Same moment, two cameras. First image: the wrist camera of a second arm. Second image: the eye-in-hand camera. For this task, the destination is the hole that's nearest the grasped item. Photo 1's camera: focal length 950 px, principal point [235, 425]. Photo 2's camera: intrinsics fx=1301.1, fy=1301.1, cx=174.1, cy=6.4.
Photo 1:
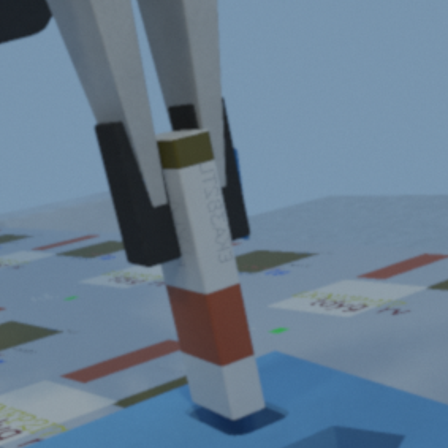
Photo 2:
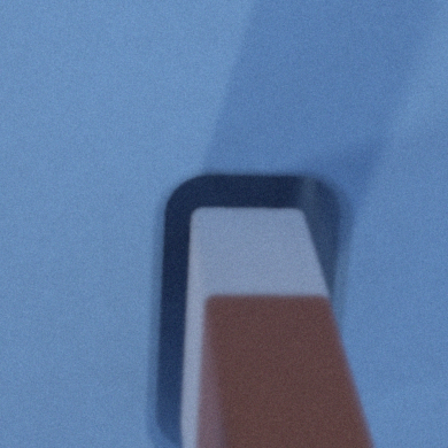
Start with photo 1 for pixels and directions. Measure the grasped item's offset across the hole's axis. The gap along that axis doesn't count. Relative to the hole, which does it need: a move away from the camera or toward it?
toward
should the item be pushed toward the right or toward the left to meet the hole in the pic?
toward the right
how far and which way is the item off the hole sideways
1 mm left
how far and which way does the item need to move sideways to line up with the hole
1 mm right
